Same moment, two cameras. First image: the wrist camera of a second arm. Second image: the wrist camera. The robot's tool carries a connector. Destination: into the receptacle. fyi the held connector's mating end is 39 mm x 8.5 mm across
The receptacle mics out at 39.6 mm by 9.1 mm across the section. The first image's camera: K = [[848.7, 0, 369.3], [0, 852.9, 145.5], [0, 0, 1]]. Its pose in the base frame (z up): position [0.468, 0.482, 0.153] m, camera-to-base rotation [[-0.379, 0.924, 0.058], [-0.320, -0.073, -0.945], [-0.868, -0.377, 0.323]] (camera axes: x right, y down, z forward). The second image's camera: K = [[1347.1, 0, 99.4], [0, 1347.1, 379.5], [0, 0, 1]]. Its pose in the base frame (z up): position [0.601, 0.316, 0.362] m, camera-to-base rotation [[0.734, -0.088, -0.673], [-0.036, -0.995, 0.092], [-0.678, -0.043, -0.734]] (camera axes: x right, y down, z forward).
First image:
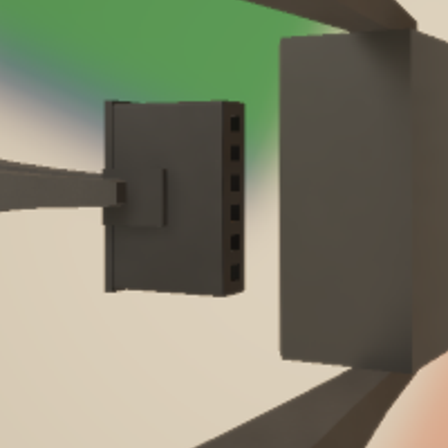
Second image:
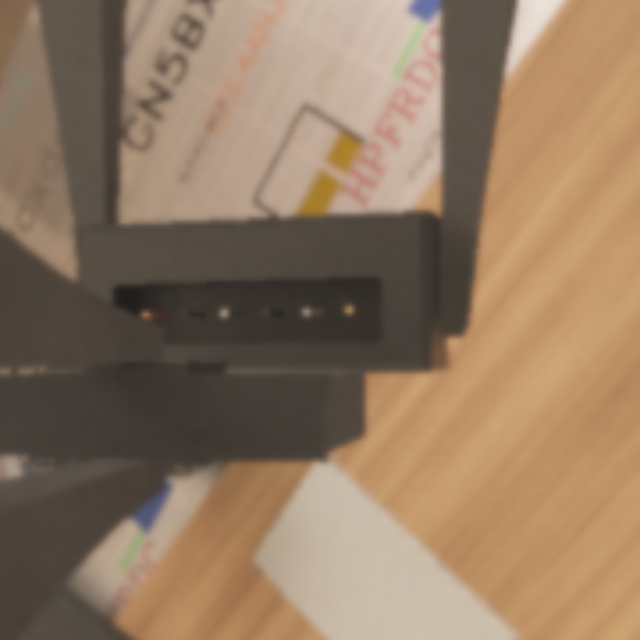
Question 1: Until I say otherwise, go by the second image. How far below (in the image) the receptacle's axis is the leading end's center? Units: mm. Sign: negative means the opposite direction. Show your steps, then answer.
Leading end at (209, 404), receptacle at (242, 312)
Gap along the axis ≈ 24.6 mm
Pushed straight in, it lands at (255, 396)
Its miss has a component of 84.1 px toward the bottom of the picture
Scale that way ≈ 7.01 px/mm
Offset = 84.1 / 7.01 = 12.0 mm
Answer: 12.0

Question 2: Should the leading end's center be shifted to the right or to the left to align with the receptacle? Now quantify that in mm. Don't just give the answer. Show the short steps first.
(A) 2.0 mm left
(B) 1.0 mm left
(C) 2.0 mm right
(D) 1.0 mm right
Leading end at (209, 404), receptacle at (242, 312)
Gap along the axis ≈ 24.6 mm
Pushed straight in, it lands at (255, 396)
Its miss has a component of 13.8 px to the right
Scale that way ≈ 6.85 px/mm
Offset = 13.8 / 6.85 = 2.0 mm
Answer: A

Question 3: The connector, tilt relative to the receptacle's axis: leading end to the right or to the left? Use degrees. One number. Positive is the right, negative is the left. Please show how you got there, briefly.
Leading end at (209, 404)
20 mm back along its center line: (161, 412)
If it were straight, that would be at (161, 412)
The difference has a component of 0.0 px to the right
At about 8.57 px/mm, that's 0.0 / 8.57 = 0.0 mm
Its rear end leans asin(0.0 / 20) = 0° that way
Answer: 0

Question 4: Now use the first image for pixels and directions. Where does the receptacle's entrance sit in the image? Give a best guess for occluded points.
(313, 193)

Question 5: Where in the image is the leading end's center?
(234, 197)

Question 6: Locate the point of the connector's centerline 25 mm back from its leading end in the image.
(136, 195)

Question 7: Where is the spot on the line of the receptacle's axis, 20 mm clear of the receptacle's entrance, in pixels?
(219, 191)

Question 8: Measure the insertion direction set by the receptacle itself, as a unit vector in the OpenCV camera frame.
[0.91, -0.01, -0.41]

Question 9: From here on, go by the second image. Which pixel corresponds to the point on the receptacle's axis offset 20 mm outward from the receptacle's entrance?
(204, 309)

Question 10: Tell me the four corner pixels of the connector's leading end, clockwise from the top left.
(64, 371), (365, 369), (366, 439), (65, 436)

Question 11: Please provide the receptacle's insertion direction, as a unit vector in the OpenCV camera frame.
[0.35, -0.03, 0.94]

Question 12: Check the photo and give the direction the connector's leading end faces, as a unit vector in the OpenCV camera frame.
[0.35, -0.03, 0.94]

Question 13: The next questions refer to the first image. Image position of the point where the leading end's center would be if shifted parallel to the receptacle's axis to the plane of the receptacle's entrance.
(343, 200)
